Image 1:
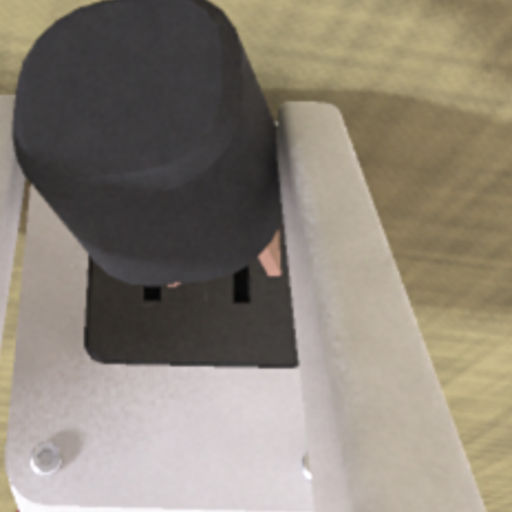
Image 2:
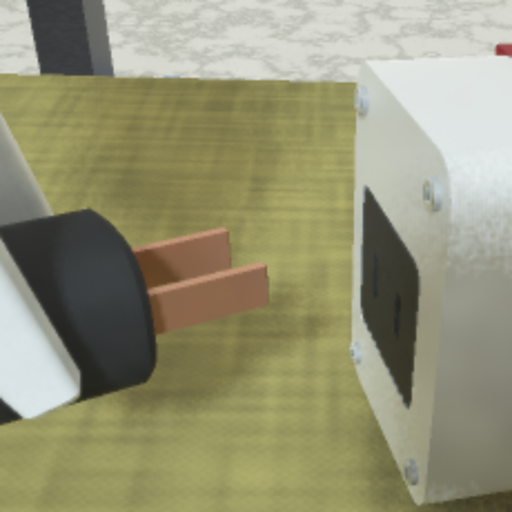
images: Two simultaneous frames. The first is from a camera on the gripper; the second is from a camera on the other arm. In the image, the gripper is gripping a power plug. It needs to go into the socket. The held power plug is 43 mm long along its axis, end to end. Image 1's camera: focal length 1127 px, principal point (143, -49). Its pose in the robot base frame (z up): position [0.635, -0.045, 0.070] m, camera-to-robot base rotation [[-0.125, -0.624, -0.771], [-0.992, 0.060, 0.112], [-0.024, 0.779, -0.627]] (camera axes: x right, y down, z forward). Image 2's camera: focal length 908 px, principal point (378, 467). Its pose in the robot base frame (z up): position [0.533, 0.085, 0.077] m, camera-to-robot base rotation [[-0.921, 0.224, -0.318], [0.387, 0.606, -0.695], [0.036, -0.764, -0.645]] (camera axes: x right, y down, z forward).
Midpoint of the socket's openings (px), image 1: (196, 277)
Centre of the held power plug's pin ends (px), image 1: (224, 257)
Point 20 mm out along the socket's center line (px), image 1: (203, 215)
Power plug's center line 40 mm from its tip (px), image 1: (128, 95)
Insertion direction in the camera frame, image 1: [0.00, 0.63, 0.78]
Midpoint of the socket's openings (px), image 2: (385, 295)
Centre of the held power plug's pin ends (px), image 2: (247, 264)
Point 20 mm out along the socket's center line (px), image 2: (260, 308)
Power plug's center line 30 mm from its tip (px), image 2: (48, 313)
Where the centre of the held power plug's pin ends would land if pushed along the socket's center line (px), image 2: (383, 252)
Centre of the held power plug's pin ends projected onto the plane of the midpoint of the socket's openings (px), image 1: (215, 320)
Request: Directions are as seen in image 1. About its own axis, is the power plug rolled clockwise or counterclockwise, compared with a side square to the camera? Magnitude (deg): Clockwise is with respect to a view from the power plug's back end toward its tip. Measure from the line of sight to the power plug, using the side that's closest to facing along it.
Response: Clockwise, 28 degrees
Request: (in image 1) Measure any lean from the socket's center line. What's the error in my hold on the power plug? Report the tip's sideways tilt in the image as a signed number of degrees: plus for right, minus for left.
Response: 17°
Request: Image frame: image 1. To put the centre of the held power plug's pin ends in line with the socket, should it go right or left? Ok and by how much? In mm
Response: Left, 3 mm
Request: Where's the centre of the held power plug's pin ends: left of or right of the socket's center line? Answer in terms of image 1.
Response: Right
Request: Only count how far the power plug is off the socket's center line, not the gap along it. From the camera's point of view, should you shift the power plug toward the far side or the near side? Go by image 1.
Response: The far side
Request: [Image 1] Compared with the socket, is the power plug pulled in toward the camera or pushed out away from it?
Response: Pulled in
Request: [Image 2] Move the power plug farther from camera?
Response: Yes
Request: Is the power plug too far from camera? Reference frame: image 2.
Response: No
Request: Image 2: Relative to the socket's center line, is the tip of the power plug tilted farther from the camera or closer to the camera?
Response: Farther
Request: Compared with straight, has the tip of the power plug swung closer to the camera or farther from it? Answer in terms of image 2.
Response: farther
